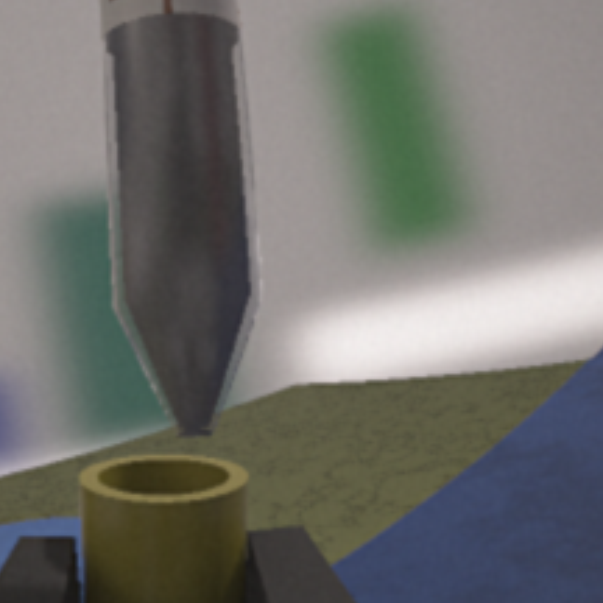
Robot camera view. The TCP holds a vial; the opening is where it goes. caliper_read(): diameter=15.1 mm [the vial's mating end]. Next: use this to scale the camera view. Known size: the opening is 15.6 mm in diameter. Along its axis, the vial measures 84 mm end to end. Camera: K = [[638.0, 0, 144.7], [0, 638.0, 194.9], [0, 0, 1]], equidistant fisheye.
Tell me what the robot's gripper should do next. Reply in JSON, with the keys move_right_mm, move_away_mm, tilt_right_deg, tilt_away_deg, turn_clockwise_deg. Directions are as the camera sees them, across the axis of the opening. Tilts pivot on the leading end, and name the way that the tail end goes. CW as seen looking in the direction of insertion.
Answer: {"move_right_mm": -3.4, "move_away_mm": 8.8, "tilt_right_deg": 2, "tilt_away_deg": 1, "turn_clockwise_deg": 0}
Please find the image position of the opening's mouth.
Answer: [163, 475]
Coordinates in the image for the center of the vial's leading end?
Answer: [194, 433]
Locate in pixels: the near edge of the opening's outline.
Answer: [162, 495]
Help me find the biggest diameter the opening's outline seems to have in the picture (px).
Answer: 132 px
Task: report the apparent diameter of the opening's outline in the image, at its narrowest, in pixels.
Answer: 37 px
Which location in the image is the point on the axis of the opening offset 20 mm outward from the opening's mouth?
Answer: [161, 307]
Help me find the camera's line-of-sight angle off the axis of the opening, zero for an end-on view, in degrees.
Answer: 73.5 degrees
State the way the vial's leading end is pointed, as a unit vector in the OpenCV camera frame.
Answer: [0.05, 0.99, -0.13]
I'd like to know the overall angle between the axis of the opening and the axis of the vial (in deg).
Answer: 2.7 degrees
